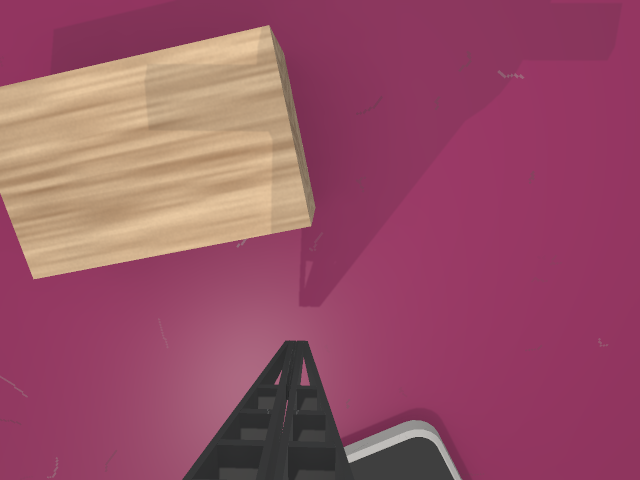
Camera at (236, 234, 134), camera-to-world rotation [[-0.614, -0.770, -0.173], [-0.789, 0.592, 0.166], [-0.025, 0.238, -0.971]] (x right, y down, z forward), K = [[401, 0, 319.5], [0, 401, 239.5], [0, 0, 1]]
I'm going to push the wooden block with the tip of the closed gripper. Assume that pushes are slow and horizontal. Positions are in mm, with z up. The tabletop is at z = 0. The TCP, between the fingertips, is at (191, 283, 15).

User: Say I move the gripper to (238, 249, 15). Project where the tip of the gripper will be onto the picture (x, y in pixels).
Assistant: (289, 168)

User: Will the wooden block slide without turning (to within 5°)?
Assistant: No

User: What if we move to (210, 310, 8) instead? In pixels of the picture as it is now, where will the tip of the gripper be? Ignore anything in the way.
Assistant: (204, 340)

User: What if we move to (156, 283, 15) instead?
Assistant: (361, 421)

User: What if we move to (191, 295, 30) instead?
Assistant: (260, 394)

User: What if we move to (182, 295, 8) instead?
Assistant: (287, 375)

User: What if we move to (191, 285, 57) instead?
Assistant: (272, 444)
